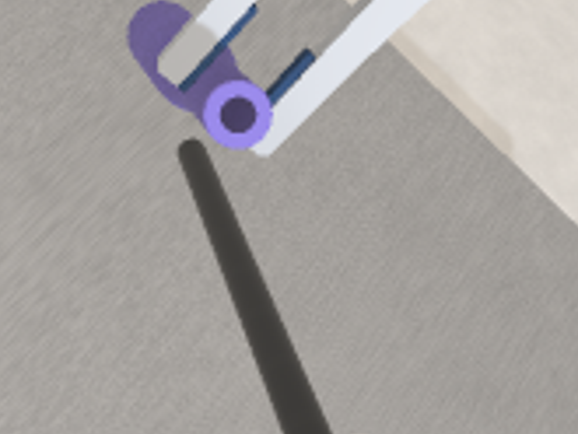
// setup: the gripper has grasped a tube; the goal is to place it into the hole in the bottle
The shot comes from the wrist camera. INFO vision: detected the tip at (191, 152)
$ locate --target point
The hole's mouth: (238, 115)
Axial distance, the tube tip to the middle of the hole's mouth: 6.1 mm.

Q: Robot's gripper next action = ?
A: Tilt the tube's back end 8 degrees up in the image, pivoting on its tip. Move the tube 10.7 mm right and 6.8 mm up in the image. Then guide it straight in.
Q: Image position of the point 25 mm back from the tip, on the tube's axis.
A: (211, 199)
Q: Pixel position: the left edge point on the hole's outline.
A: (219, 115)
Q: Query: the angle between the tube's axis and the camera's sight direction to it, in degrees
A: 22
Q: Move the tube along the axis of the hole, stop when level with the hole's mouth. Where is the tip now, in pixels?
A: (187, 146)
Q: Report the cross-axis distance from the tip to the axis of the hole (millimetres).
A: 12.7
